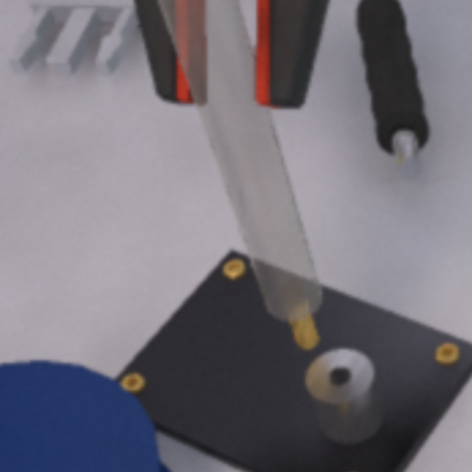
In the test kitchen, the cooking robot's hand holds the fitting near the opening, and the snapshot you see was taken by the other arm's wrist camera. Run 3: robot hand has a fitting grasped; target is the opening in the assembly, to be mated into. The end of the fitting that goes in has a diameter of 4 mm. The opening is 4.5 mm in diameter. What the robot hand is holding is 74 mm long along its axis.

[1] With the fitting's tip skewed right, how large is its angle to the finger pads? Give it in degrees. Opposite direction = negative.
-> 0

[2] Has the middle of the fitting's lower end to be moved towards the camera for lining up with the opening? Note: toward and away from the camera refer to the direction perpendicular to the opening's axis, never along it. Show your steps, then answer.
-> Tip at (308, 342), opening at (339, 376)
Gap along the axis ≈ 1.7 mm
Pushed straight in, it lands at (310, 348)
Its miss has a component of 34.6 px away from the camera
Scale that way ≈ 4.06 px/mm
Offset = 34.6 / 4.06 = 8.5 mm
So: Yes

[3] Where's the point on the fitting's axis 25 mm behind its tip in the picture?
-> (277, 245)

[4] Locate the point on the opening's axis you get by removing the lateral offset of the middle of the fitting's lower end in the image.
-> (338, 370)
